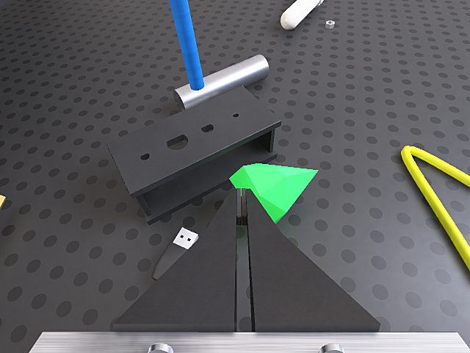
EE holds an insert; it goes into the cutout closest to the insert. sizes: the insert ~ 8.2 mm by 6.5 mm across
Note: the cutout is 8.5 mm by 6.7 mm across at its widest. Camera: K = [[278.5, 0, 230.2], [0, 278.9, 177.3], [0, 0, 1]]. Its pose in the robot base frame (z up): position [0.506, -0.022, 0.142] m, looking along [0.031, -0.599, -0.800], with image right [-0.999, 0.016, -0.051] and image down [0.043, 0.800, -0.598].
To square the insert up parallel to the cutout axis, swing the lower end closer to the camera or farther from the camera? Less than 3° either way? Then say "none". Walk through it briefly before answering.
If it were straight, the insert would be seen about 55° from end-on
It's seen about 60° from end-on
Its top leans 60 - 55 = 5° farther from the camera, so its lower end points closer to the camera
Final answer: farther
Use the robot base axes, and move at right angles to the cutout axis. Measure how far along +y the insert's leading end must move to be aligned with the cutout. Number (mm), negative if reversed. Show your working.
Move right ≈ 1.9 mm, along [-0.99, -0.15, 0.00]
Move farther from the camera ≈ 0.6 mm, along [0.15, -0.99, 0.00]
y: 1.9 × -0.15 + 0.6 × -0.99 = -0.9 mm
Final answer: -0.9
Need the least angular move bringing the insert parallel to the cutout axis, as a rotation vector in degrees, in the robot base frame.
[-4, -3, 0]
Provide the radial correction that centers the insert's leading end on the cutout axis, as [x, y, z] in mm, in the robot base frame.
[-1.8, -0.9, 0.0]
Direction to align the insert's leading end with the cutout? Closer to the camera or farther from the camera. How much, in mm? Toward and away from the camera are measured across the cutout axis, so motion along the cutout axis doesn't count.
farther, 0.6 mm
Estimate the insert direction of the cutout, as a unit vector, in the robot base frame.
[0.00, 0.00, -1.00]
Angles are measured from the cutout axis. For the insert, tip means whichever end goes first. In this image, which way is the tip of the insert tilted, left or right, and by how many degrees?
Right, 3 degrees
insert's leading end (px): [197, 87]
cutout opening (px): [207, 128]
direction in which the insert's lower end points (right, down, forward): [0.11, 0.65, 0.75]
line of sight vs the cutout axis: 47°
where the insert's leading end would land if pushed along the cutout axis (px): [204, 129]
